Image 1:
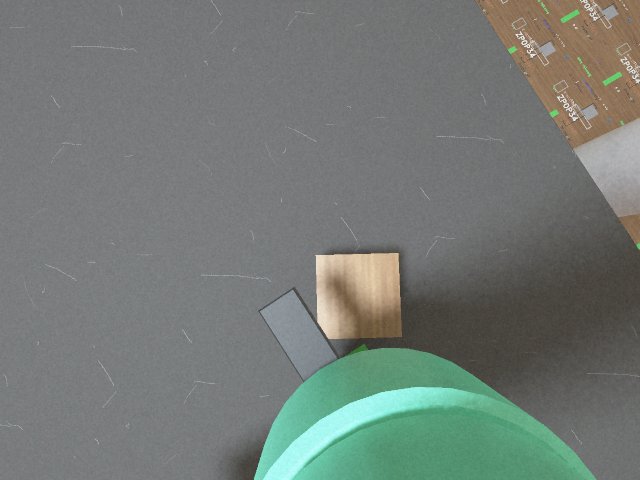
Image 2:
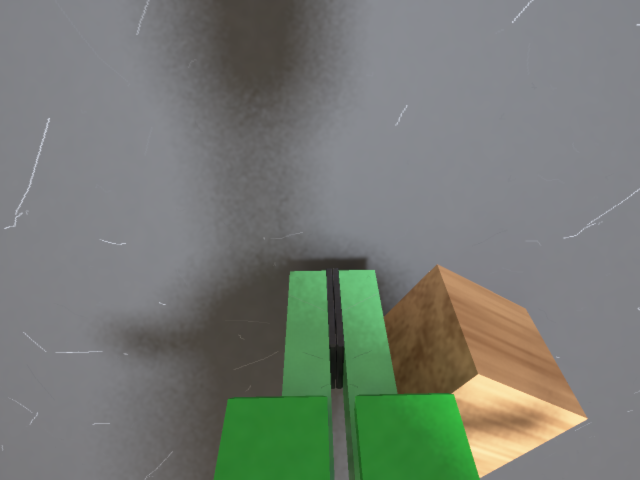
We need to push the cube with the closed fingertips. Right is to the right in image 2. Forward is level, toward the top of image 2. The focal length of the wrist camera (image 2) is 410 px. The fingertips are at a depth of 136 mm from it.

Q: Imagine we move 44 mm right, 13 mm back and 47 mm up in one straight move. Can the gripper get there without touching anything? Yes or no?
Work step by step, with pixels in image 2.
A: Path of the gripper's tip: [331, 289] to [506, 453]
Height above the table: 8 mm to 55 mm
After 19 mm, a finger hits the cube at [428, 412].
Answer: No
